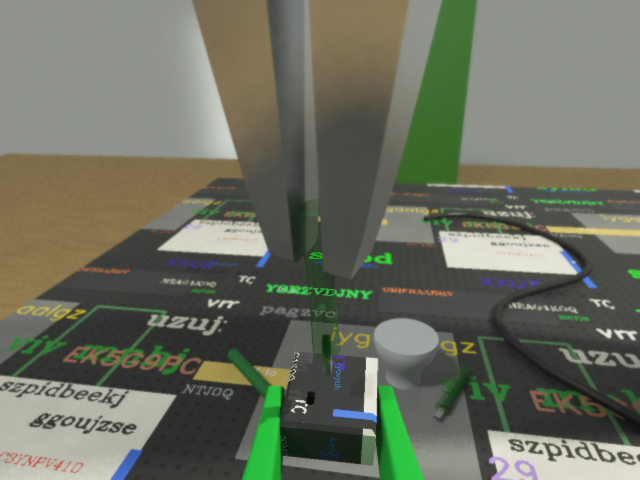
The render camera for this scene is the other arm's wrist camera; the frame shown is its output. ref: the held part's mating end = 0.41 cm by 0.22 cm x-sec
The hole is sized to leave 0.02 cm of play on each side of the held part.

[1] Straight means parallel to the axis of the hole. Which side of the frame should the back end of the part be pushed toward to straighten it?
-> Right
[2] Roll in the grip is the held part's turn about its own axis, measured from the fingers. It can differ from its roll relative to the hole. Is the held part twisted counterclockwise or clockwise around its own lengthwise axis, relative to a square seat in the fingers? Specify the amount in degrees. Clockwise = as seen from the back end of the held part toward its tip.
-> Counterclockwise, 24 deg
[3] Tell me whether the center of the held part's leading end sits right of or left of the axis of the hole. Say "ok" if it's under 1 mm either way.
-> Right
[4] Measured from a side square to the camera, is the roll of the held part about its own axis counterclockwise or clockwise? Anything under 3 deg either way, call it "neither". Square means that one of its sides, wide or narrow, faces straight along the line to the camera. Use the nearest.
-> Clockwise
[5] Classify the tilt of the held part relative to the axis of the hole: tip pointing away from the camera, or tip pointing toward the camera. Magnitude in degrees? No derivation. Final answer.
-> Toward, 4 deg
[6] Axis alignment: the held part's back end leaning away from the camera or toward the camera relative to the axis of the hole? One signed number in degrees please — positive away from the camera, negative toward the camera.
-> 4
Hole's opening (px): (310, 397)
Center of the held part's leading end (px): (328, 369)
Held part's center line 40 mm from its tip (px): (317, 242)
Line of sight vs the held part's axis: 43 deg
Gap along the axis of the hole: 12.5 mm
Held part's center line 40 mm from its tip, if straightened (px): (327, 249)
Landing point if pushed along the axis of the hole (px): (328, 397)
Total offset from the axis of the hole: 5.2 mm
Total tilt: 5 deg
